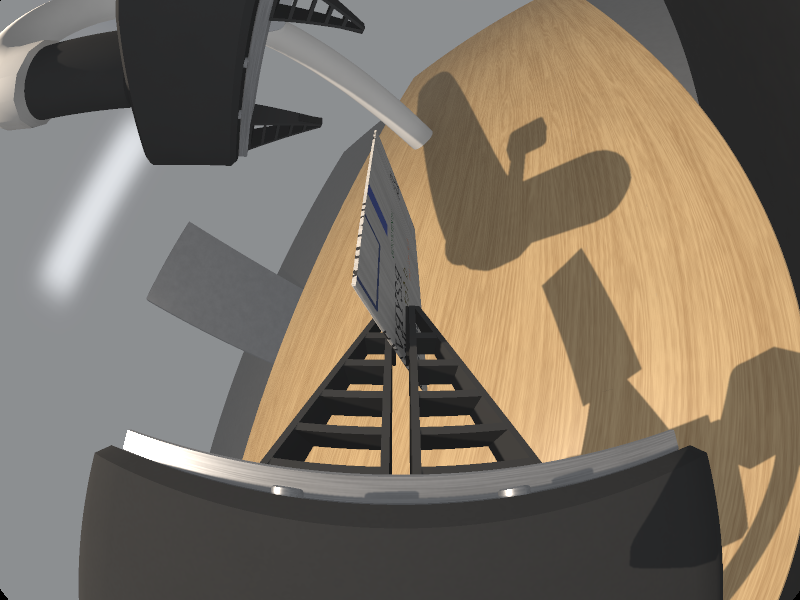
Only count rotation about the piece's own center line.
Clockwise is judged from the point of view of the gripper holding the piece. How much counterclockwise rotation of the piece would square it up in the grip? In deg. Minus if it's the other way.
-18
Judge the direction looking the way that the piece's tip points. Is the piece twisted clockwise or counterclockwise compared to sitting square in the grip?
counterclockwise
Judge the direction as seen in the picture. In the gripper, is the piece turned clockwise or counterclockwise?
counterclockwise
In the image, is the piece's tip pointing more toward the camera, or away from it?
away
